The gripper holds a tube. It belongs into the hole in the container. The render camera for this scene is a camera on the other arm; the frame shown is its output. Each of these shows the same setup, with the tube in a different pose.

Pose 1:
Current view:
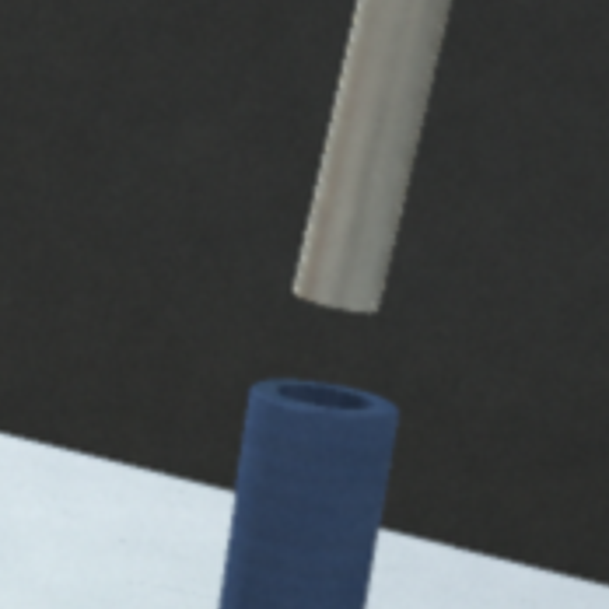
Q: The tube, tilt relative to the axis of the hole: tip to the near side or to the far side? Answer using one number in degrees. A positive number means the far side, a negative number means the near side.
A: 1
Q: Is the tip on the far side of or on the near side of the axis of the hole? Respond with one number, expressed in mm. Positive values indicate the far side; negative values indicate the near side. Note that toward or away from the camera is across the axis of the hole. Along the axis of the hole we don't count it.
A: -1.6
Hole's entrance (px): [324, 396]
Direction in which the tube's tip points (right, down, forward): [-0.19, 0.96, 0.21]
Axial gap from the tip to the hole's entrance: 11.2 mm

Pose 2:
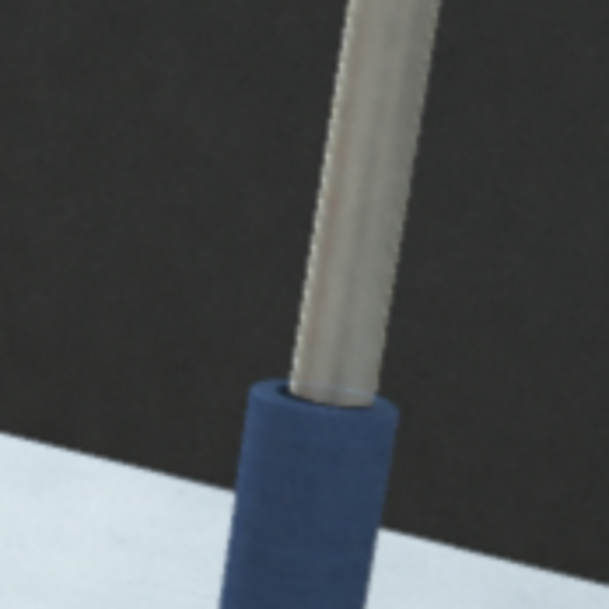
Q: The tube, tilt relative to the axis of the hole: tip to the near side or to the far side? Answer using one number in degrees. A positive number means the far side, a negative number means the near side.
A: 0
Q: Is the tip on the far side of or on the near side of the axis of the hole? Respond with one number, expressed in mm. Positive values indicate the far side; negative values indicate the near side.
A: 0.3
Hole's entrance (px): [324, 396]
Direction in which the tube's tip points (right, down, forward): [-0.13, 0.98, 0.18]
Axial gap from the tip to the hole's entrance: 0.2 mm

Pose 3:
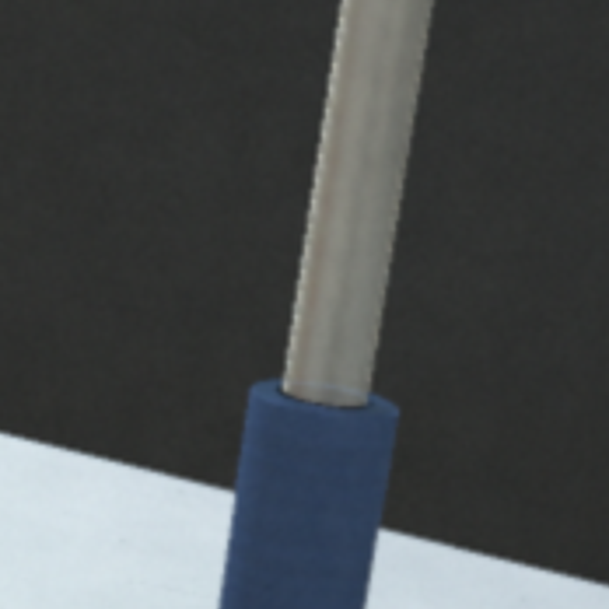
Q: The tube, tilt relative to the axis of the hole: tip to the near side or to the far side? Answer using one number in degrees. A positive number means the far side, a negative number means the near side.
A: 0
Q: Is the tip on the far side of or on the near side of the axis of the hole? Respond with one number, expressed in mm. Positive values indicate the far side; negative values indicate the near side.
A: 0.0
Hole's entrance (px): [324, 396]
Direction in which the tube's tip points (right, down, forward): [-0.13, 0.98, 0.18]
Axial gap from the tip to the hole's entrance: 0.1 mm

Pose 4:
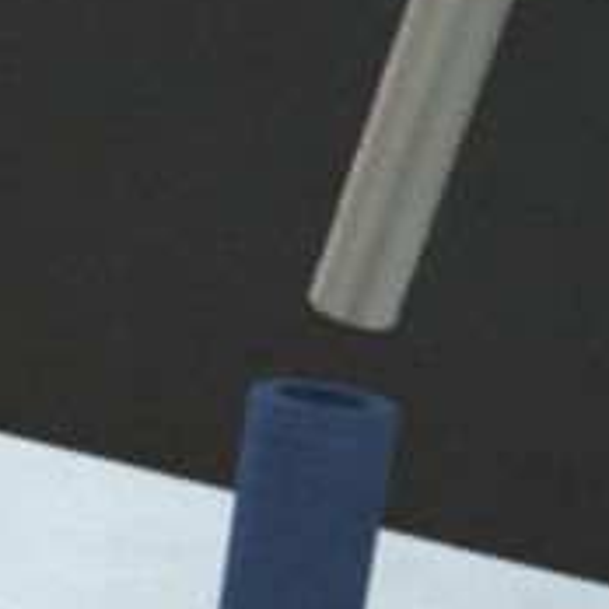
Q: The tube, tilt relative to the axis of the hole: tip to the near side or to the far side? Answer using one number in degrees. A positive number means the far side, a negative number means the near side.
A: 12
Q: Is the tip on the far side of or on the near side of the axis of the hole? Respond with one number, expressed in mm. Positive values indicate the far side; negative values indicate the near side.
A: -4.5
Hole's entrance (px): [324, 396]
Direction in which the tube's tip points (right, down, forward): [-0.25, 0.89, 0.39]
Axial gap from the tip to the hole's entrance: 11.0 mm
